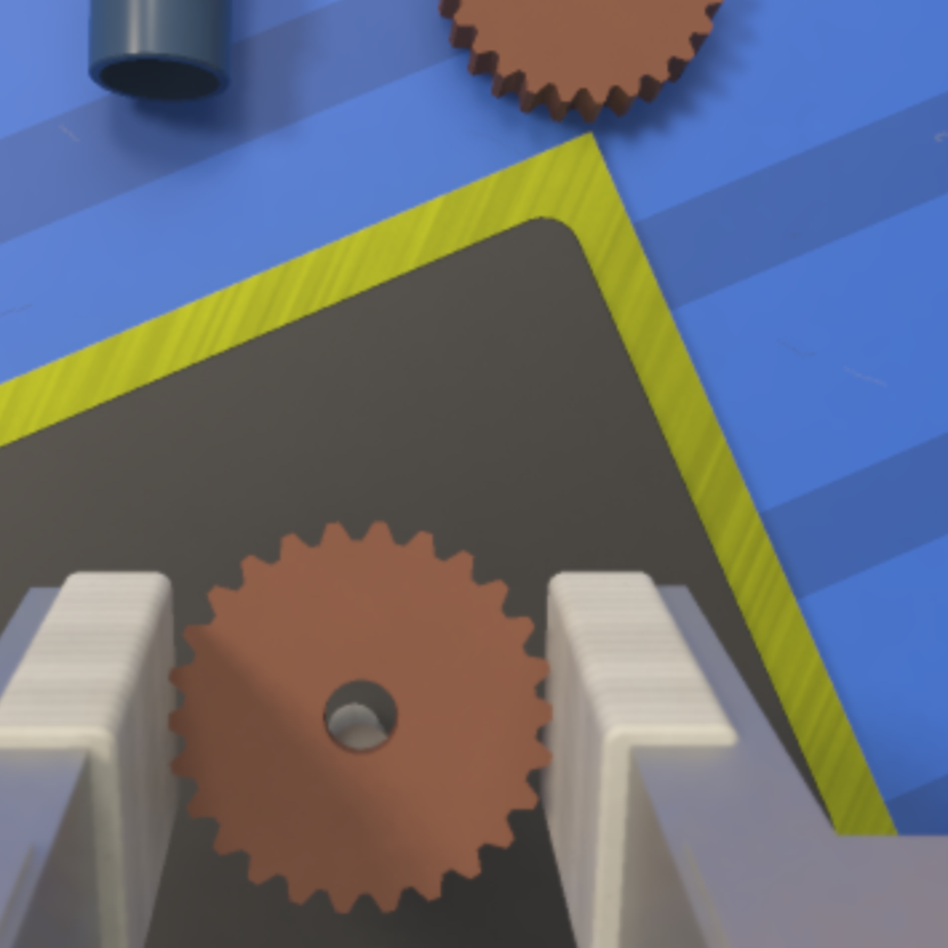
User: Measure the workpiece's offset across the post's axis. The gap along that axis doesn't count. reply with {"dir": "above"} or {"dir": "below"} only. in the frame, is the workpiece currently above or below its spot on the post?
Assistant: {"dir": "above"}
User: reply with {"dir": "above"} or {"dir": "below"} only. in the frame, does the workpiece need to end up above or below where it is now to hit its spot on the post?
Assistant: {"dir": "below"}
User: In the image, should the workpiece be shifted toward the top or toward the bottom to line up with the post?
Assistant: Toward the bottom
